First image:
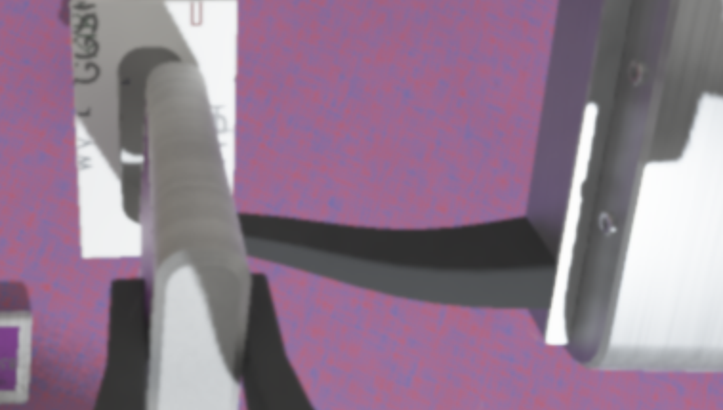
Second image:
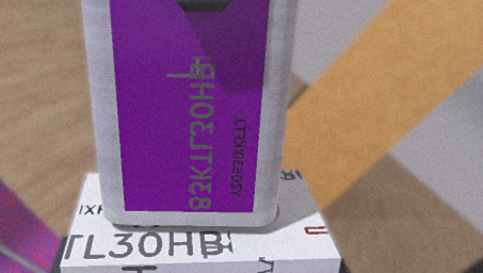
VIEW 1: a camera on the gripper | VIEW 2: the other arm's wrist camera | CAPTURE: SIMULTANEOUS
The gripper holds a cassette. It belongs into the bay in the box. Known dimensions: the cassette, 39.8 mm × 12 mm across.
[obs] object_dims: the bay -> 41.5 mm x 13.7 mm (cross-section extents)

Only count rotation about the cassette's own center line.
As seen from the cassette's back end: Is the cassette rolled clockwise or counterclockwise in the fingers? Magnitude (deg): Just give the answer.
clockwise, 4°
